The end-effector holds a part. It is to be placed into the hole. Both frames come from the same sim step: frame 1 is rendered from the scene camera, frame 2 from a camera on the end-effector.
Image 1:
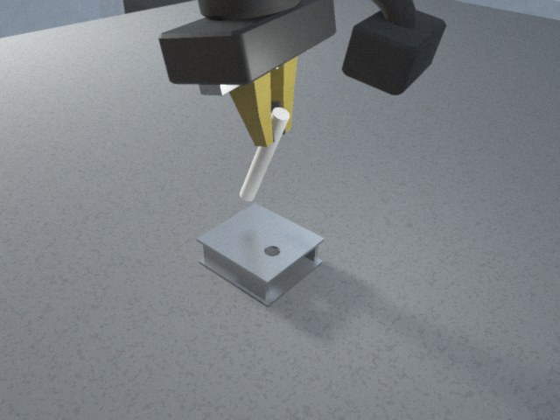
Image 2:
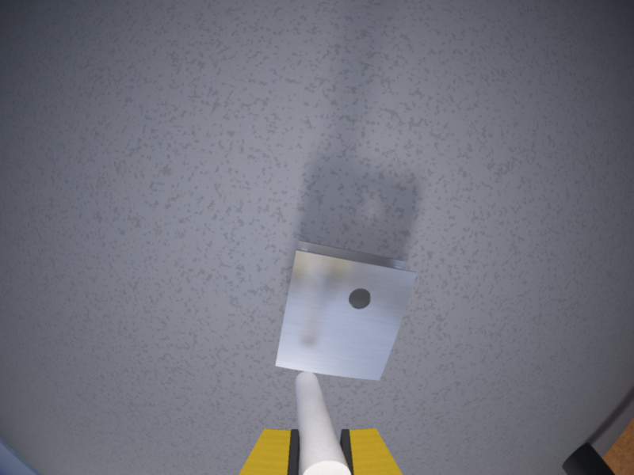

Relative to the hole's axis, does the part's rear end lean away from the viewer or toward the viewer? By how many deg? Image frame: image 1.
toward, 17°
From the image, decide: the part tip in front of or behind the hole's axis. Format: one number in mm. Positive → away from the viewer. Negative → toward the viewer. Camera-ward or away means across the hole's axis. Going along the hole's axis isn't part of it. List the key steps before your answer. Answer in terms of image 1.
Image 1: tip at (246, 195), hole at (272, 251)
Image 2: tip at (306, 381), hole at (359, 298)
Let g be the gap along the axis, d the offset away from image 1's camera, and s the offset to the right in image 1
s ≈ -16.1 mm
In image 1 it looks 37.9 mm out along the axis: 0.77 g + 0.63 d + 0.02 s = 37.9
In image 2 it looks -35.0 mm across the axis (right is positive): -0.98 d - 0.21 s = -35.0
Solving: g = 17.6 mm, d = 39.2 mm
So: 39.2
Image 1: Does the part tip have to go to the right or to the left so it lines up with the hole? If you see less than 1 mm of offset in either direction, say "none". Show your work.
Tip at (246, 195), hole at (272, 251)
Gap along the axis ≈ 17.3 mm
Pushed straight in, it lands at (247, 216)
Its miss has a component of 24.0 px to the left
Scale that way ≈ 1.49 px/mm
Offset = 24.0 / 1.49 = 16.1 mm
So: right
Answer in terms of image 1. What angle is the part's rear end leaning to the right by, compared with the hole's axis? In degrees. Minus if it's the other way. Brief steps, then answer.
Tip at (246, 195)
50 mm back along its center line: (268, 145)
If it were straight, that would be at (244, 128)
The difference has a component of 23.2 px to the right
At about 1.62 px/mm, that's 23.2 / 1.62 = 14.3 mm
Its rear end leans asin(14.3 / 50) = 17° that way, so its tip points to the left
So: 17
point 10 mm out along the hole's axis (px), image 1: (272, 238)
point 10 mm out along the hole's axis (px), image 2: (363, 308)
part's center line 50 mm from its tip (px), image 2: (315, 429)
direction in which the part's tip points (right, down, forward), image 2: [-0.09, 0.20, 0.97]
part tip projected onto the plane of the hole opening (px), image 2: (307, 360)
